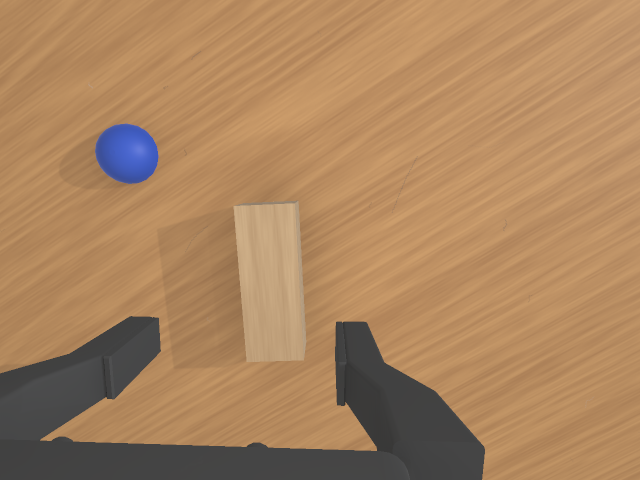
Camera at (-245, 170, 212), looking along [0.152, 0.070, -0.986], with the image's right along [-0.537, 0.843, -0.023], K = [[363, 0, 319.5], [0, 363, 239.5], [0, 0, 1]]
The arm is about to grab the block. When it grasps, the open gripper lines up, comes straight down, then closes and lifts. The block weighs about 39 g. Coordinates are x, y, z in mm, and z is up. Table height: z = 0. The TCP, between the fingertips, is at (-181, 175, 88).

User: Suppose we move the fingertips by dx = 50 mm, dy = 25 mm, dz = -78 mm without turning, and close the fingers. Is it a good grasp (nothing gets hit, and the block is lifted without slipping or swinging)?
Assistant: No

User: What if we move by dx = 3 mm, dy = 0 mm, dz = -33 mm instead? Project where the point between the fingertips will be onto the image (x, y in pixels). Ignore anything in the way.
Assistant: (259, 311)

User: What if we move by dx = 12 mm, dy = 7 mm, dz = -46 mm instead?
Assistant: (268, 323)

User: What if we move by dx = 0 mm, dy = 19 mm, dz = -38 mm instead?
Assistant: (299, 323)

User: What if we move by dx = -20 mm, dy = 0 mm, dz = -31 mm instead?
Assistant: (286, 269)

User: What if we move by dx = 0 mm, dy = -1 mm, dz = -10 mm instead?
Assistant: (249, 323)

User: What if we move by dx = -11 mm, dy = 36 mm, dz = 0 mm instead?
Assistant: (348, 362)

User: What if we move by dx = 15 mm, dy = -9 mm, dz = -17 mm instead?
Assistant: (219, 335)

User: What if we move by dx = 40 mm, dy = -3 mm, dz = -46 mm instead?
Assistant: (222, 356)
